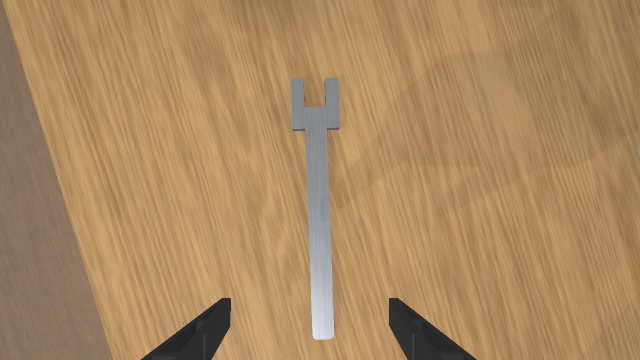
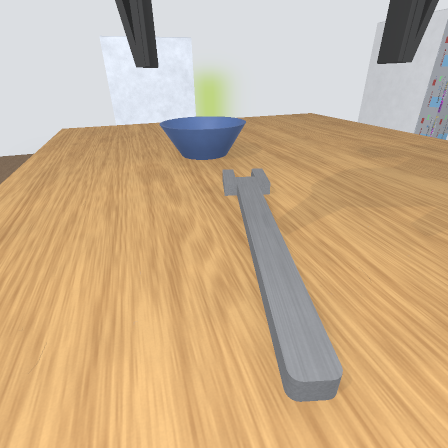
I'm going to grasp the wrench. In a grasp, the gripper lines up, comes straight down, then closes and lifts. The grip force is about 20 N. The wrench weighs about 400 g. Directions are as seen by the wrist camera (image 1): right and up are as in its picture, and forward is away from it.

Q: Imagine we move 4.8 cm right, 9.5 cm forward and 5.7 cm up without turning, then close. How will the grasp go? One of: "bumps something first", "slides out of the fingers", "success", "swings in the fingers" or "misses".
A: bumps something first

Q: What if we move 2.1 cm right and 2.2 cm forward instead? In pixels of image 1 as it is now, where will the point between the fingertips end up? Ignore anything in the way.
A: (345, 295)

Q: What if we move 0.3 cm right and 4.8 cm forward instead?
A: (317, 280)
